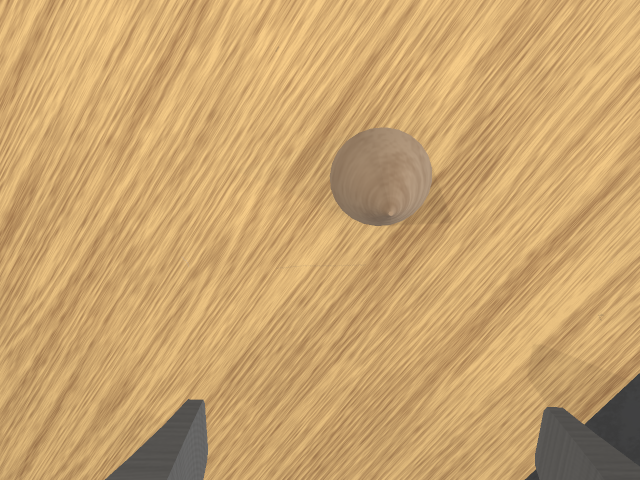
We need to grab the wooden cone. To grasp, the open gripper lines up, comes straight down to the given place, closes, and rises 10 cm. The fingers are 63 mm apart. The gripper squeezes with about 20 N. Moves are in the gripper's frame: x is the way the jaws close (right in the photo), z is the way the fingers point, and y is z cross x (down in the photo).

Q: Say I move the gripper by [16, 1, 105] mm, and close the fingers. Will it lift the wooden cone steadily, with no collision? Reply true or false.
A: false

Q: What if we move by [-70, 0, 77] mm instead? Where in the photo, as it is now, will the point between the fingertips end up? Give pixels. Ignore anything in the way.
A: [129, 255]

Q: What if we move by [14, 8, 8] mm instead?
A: [436, 437]
